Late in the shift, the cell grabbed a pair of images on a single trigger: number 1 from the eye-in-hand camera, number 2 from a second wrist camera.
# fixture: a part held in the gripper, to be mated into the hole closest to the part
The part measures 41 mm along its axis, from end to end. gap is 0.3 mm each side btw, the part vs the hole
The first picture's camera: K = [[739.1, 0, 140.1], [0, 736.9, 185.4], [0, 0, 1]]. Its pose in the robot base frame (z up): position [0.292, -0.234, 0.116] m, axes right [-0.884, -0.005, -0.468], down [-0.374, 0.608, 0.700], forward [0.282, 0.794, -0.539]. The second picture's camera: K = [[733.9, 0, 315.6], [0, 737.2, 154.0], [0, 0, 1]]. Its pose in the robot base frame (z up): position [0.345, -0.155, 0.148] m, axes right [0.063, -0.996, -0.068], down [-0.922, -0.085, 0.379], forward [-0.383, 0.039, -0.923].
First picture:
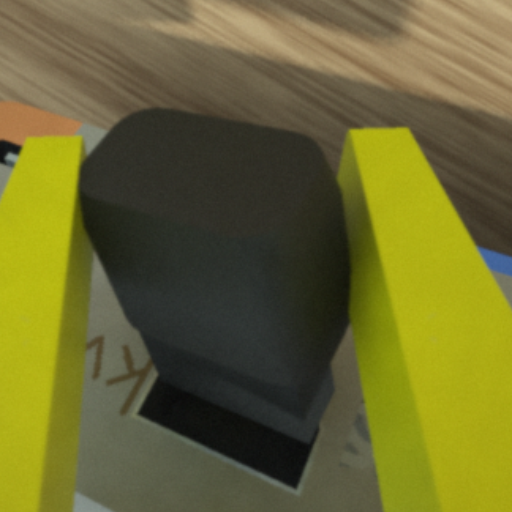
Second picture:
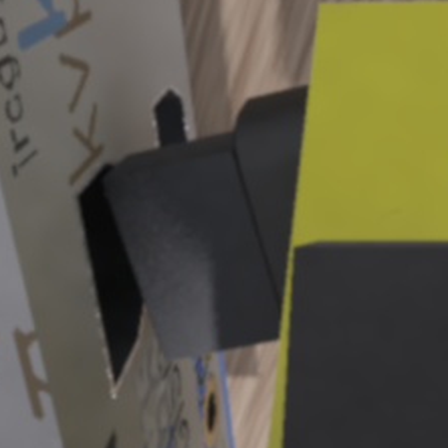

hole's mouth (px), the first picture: (234, 403)
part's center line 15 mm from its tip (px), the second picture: (265, 223)
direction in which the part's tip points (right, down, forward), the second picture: [-0.97, 0.21, 0.14]
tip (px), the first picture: (253, 369)
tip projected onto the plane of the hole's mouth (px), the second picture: (132, 247)
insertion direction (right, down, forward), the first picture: [0.10, 0.65, 0.75]
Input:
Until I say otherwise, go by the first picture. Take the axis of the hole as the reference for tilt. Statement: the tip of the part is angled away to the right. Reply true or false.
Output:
true
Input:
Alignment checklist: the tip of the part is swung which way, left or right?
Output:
right
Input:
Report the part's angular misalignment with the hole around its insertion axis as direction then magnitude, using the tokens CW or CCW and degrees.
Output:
CW 3.8
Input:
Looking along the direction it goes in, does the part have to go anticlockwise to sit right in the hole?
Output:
Yes
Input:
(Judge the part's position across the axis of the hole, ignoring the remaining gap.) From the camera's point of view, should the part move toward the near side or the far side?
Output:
Toward the near side.
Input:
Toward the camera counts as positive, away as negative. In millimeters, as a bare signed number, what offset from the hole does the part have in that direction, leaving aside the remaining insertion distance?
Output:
-4
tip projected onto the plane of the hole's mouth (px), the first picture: (253, 377)
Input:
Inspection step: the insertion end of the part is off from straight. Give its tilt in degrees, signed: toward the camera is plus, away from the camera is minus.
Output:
5.3°
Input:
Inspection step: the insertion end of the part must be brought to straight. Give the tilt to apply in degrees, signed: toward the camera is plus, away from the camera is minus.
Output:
-5.3°
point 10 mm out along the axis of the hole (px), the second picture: (201, 260)
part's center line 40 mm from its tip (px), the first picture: (196, 174)
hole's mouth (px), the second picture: (118, 262)
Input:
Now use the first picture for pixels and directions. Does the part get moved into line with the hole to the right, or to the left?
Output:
left
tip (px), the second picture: (151, 247)
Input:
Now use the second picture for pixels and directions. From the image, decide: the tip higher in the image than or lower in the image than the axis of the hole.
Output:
higher
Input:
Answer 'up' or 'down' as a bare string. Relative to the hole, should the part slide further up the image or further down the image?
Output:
down
